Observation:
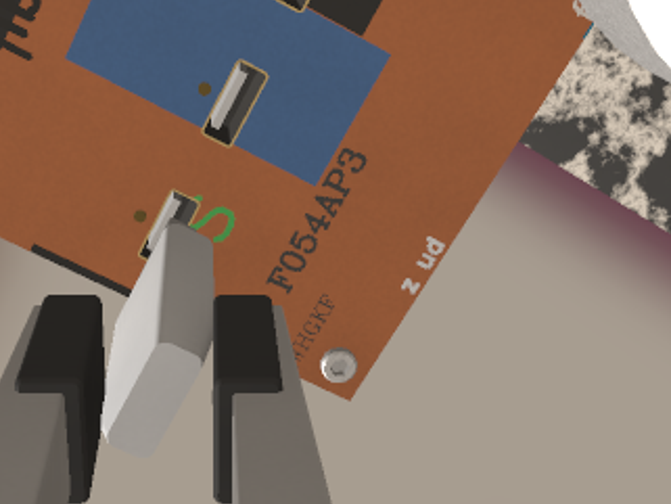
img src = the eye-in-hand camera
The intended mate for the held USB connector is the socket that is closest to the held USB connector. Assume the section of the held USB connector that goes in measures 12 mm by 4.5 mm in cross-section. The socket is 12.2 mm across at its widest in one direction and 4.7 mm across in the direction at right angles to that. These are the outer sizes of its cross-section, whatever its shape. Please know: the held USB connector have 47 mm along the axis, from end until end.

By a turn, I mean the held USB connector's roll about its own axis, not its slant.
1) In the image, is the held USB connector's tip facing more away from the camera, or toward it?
away

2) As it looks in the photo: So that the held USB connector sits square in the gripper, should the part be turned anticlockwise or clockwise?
anticlockwise
